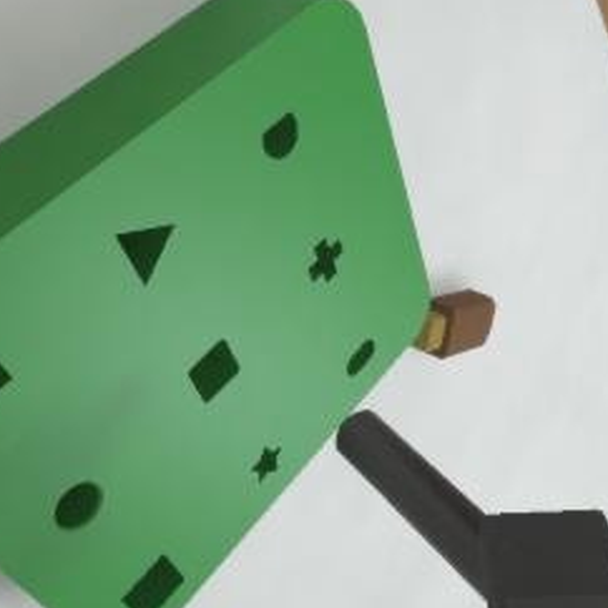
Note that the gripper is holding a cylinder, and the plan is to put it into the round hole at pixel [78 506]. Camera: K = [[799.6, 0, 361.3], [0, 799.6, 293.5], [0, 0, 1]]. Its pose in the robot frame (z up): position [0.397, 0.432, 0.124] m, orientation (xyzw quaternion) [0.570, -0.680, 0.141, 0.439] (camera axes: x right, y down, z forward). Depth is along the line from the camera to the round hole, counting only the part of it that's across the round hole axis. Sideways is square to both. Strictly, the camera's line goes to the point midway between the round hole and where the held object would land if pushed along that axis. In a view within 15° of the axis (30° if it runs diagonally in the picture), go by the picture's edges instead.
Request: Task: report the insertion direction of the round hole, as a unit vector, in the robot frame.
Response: [0.00, 0.00, -1.00]
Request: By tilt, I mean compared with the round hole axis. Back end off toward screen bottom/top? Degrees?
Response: Toward screen bottom, 13°
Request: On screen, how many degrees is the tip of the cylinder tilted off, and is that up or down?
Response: 13°, up
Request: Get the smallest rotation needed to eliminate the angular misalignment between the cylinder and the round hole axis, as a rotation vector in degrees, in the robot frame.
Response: [12, 6, 0]
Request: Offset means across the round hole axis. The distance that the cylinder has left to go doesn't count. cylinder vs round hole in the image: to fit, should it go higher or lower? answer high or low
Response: low
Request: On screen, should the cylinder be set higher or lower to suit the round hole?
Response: lower
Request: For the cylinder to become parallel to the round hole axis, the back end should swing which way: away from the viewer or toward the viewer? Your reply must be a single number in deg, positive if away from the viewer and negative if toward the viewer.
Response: 3
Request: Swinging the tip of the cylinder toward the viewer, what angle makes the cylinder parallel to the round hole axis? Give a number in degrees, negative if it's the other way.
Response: 3
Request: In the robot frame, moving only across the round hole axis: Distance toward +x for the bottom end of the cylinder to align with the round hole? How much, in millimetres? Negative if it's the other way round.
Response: -25.8
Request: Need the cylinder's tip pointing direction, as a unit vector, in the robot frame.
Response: [0.10, -0.21, -0.97]
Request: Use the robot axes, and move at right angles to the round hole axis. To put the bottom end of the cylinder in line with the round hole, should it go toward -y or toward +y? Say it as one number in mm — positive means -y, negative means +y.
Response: -19.8
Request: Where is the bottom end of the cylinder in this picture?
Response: (352,428)
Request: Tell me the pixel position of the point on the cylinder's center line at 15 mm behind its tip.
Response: (423,496)
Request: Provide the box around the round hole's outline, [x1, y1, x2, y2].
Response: [56, 484, 100, 529]
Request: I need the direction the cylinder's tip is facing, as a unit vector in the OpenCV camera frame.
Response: [-0.59, -0.45, 0.67]
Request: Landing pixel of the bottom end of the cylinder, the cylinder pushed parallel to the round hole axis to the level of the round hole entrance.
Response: (166,327)
